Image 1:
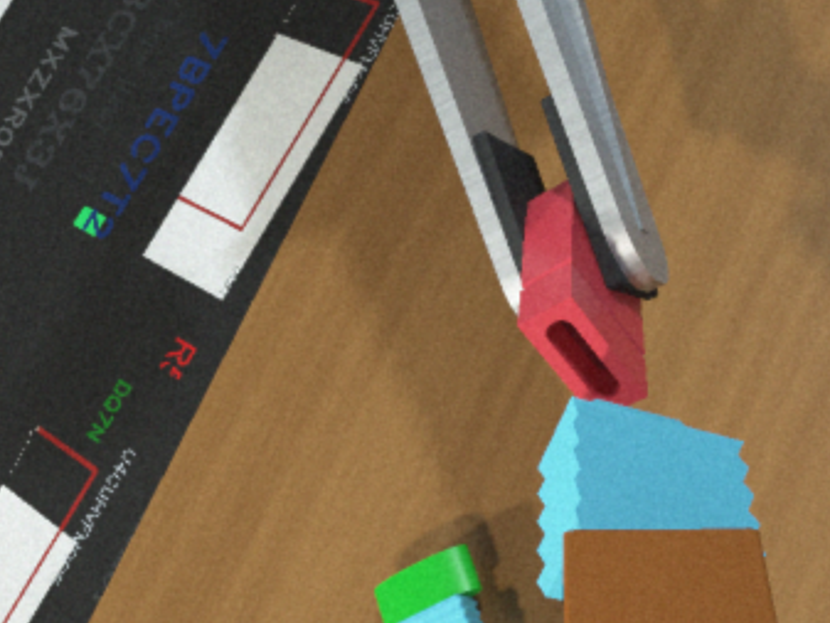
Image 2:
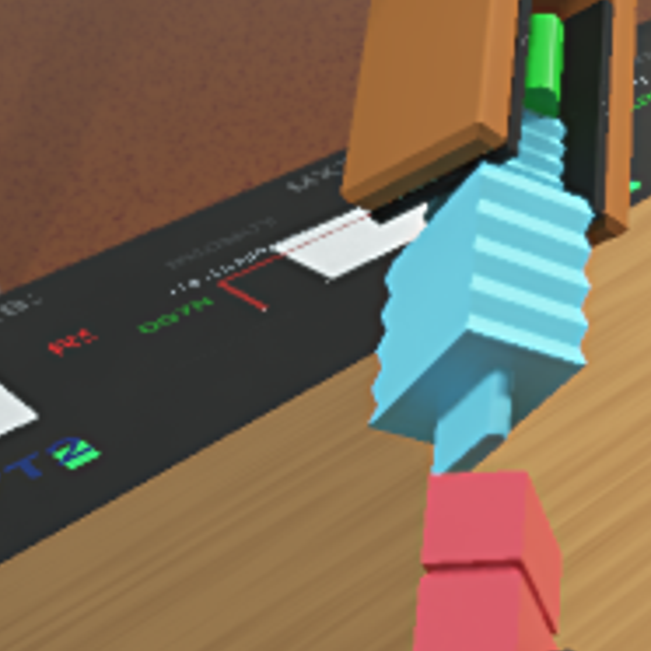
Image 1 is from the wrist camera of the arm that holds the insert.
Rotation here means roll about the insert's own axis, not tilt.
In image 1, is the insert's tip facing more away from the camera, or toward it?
away
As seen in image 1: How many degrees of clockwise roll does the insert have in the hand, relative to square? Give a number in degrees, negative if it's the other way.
19
